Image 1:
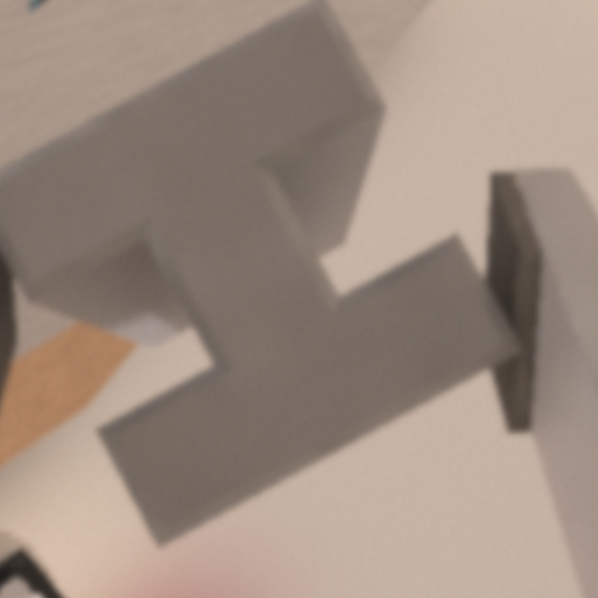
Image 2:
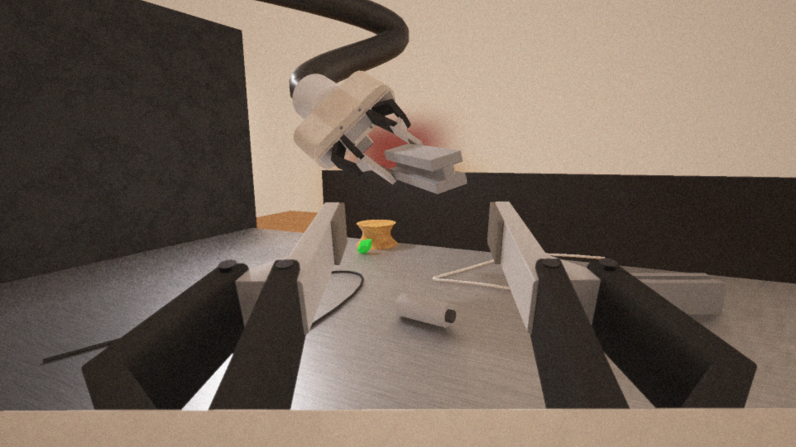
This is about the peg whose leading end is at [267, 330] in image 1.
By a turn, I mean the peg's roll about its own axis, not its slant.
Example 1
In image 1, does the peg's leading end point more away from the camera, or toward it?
Away

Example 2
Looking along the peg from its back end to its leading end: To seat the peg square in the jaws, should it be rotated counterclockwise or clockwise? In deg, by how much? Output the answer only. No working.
Clockwise, 28°
